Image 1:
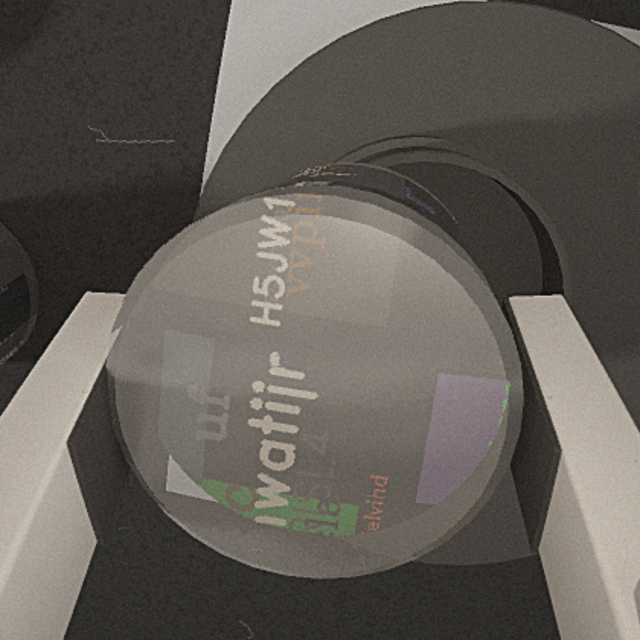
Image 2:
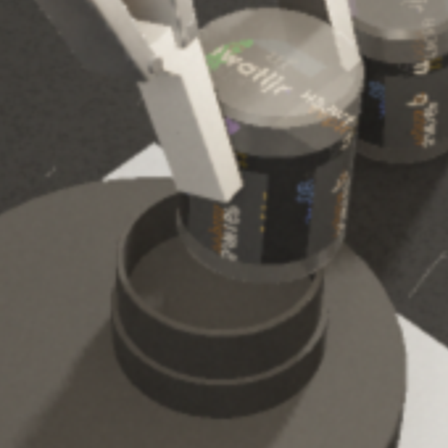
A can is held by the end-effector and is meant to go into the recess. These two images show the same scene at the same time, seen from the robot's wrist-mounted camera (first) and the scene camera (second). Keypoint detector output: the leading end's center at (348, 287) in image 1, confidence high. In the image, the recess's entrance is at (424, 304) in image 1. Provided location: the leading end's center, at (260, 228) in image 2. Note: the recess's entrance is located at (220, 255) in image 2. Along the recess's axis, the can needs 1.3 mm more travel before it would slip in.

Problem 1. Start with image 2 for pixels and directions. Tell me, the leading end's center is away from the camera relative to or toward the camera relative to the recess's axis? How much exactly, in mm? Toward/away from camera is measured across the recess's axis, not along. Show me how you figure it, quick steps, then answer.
Image 2: leading end at (260, 228), recess at (220, 255)
Image 1: leading end at (348, 287), recess at (424, 304)
Let g be the gap along the axis, d the offset away from image 2's camera, and s the offset to the right in image 2
s ≈ 11.5 mm
In image 2 it looks 8.3 mm out along the axis: 0.68 g + 0.73 d - 0.01 s = 8.3
In image 1 it looks -13.2 mm across the axis (right is positive): -0.96 d - 0.29 s = -13.2
Solving: g = 1.3 mm, d = 10.3 mm
=> Away, 10.3 mm

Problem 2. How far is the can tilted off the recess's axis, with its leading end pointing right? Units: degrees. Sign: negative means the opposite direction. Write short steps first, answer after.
Leading end at (260, 228)
50 mm back along its center line: (271, 98)
If it were straight, that would be at (265, 102)
The difference has a component of 6.0 px right
At about 3.62 px/mm, that's 6.0 / 3.62 = 1.7 mm
Its back end leans asin(1.7 / 50) = 2° that way, so its leading end points left
=> -2

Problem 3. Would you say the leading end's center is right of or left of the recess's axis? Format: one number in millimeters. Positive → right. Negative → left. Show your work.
Leading end at (260, 228), recess at (220, 255)
Gap along the axis ≈ 1.3 mm
Pushed straight in, it lands at (260, 231)
Its miss has a component of 39.1 px right
Scale that way ≈ 3.41 px/mm
Offset = 39.1 / 3.41 = 11.5 mm
=> +11.5
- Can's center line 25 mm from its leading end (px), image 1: (336, 321)
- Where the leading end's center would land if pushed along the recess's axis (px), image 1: (348, 285)
